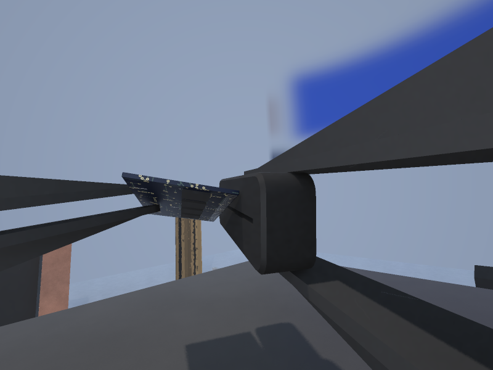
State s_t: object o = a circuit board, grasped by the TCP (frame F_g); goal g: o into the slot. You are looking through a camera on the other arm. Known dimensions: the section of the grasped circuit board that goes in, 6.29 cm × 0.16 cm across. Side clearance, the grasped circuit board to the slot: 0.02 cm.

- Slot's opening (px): (232, 209)
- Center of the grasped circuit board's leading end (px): (223, 210)
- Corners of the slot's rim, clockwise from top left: (222, 202), (252, 218), (252, 224), (222, 205)
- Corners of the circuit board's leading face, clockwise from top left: (238, 191), (238, 195), (214, 221), (214, 218)
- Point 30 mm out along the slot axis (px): (160, 212)
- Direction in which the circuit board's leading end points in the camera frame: [0.95, 0.16, 0.25]
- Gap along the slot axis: 2.1 mm
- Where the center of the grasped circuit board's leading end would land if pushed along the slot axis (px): (227, 210)

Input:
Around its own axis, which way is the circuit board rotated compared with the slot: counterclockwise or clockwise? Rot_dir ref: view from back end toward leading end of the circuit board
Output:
Counterclockwise

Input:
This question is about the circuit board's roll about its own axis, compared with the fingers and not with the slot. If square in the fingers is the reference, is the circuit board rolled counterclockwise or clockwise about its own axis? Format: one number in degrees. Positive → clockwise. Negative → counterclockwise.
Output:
-19

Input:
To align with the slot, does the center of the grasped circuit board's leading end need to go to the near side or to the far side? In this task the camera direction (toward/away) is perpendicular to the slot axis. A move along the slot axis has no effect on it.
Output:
Near side

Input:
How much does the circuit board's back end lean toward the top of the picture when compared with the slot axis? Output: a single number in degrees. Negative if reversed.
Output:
10

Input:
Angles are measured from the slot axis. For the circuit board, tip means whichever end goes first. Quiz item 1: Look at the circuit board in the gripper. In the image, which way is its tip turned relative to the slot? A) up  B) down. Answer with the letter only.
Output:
B
